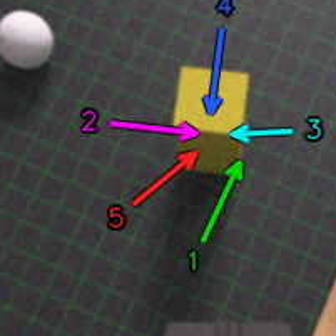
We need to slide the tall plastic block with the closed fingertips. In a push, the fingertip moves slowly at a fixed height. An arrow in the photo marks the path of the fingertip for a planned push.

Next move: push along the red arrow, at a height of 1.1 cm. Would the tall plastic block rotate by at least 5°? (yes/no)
no
